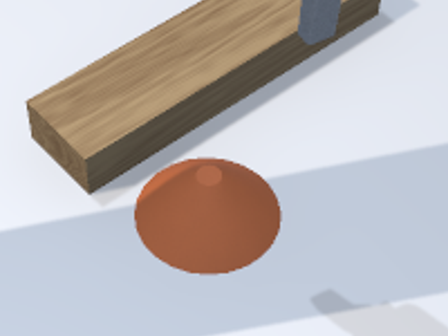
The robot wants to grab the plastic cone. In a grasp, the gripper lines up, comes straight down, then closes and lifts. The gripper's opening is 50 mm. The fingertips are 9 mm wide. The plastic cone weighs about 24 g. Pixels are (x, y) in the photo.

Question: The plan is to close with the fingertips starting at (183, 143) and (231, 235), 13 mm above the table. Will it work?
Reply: No
